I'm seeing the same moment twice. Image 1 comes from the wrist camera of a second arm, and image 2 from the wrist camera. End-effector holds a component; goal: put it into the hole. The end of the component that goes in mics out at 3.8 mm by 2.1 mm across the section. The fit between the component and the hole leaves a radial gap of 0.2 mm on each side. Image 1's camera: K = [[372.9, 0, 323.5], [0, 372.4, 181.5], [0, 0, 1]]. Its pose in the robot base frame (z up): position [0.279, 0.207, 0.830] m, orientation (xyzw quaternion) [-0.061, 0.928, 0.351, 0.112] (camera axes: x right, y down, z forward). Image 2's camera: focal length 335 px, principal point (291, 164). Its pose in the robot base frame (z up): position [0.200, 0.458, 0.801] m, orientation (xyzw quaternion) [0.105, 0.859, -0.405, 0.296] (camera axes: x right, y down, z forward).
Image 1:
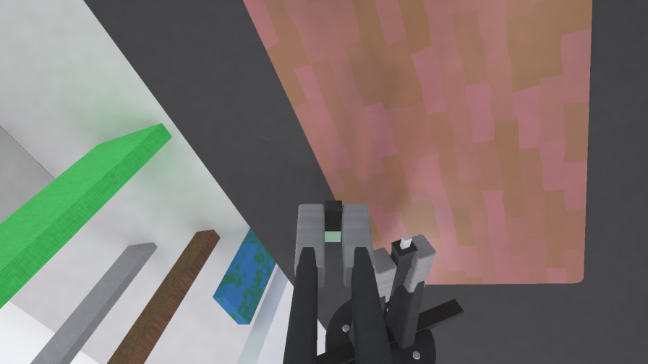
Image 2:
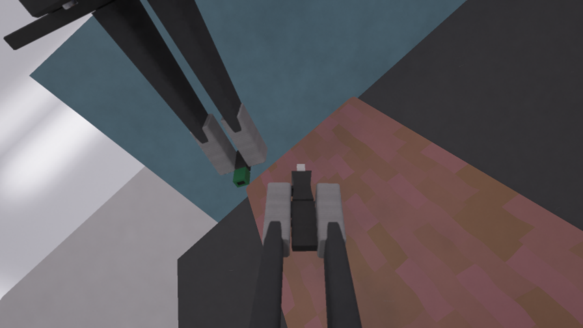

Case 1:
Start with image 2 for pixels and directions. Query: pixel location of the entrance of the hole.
(241, 183)
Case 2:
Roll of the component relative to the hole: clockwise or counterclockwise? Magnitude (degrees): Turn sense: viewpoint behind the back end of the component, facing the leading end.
Can't tell exactly from this view: somewhere between 46° clockwise and 15° clockwise. A closer look or another angle would help.
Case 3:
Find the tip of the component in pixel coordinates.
(300, 165)
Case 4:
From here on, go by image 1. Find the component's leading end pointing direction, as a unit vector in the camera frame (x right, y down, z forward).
[0.00, -0.66, -0.75]
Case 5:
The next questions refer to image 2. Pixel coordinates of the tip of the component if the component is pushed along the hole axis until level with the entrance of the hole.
(300, 165)
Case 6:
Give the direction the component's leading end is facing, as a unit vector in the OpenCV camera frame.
[-0.02, -0.73, 0.69]
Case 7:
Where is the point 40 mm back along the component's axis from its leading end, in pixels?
(304, 237)
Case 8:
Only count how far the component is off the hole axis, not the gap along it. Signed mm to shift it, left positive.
29.5 mm
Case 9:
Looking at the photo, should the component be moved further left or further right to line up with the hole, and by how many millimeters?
Further left, 29.5 mm
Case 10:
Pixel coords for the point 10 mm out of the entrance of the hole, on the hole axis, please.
(239, 198)
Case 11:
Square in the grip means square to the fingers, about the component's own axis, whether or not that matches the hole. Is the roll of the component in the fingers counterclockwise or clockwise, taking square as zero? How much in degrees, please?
Unclear from this view: probably between 27° clockwise and 4° counterclockwise. I'd look again from closer, or from another side.
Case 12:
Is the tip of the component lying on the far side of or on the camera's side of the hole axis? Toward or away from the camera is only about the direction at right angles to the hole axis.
Camera's side
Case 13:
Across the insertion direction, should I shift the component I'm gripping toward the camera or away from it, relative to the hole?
I should shift it away from the camera.
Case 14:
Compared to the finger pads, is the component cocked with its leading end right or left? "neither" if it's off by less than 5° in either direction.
neither
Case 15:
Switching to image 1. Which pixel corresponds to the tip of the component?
(407, 237)
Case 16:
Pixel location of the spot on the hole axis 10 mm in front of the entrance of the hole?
(332, 248)
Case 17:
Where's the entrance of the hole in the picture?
(332, 236)
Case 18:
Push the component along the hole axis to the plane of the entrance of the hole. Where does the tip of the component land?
(407, 237)
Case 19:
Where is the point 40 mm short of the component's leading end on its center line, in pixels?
(394, 279)
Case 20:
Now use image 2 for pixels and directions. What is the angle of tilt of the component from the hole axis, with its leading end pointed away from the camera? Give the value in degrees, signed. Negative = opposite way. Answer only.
0
